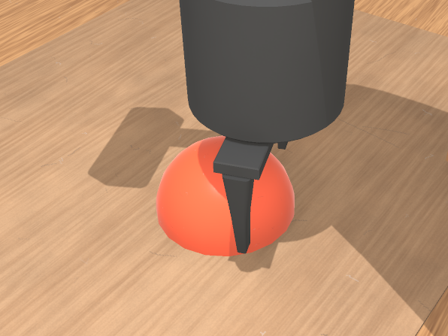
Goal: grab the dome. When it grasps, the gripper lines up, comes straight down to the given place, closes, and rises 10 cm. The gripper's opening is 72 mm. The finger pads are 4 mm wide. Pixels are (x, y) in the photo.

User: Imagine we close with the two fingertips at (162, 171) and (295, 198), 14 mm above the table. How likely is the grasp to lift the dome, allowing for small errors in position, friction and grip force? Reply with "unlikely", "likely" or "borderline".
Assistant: borderline
